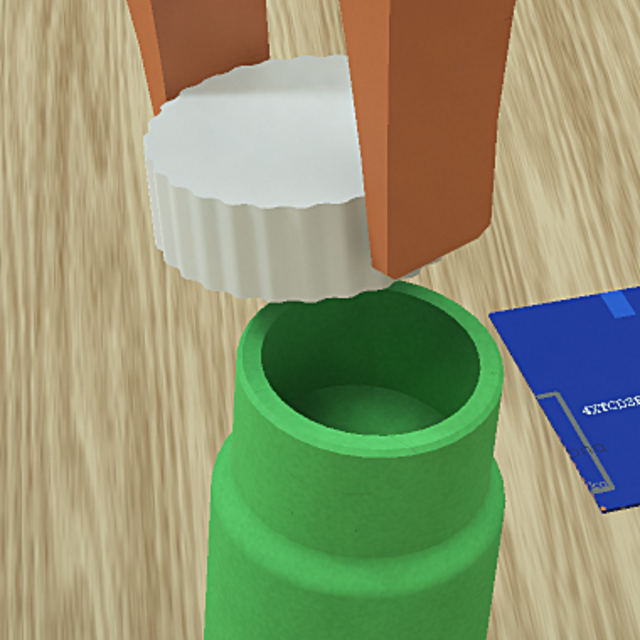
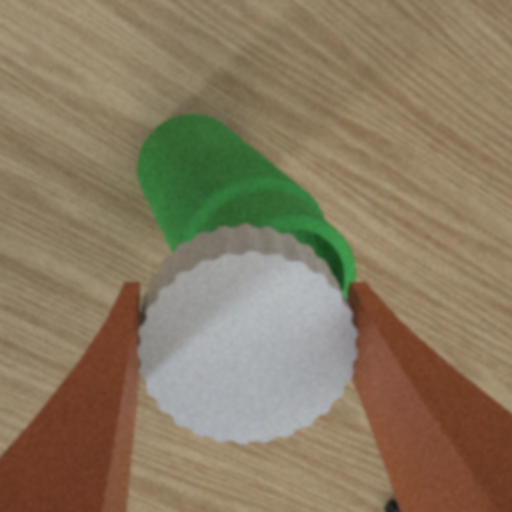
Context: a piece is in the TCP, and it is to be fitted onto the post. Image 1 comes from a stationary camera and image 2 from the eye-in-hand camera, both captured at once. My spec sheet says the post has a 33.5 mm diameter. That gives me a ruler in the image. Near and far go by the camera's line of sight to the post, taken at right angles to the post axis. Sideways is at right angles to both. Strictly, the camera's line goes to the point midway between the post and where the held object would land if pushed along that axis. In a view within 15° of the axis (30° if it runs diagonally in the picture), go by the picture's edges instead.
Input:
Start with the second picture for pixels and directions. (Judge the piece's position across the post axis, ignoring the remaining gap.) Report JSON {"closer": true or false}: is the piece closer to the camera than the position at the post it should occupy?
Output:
{"closer": true}
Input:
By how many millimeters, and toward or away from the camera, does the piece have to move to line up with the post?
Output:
8.2 mm away from the camera.
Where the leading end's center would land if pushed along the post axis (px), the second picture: (224, 289)
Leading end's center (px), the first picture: (312, 217)
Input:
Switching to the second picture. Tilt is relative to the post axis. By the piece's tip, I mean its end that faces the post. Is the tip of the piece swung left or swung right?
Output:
It's swung right.
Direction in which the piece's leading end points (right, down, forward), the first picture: [0.07, 0.89, 0.45]
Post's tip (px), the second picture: (285, 287)
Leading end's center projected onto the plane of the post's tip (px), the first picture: (306, 297)
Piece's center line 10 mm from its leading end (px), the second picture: (245, 344)
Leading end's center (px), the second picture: (241, 317)
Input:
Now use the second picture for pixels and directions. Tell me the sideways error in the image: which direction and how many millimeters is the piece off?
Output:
Left, 11.2 mm
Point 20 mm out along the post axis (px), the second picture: (321, 332)
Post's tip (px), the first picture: (370, 359)
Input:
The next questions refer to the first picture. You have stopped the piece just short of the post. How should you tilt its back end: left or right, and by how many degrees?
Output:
Right, 8°
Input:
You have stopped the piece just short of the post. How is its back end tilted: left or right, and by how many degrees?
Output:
Left, 8°
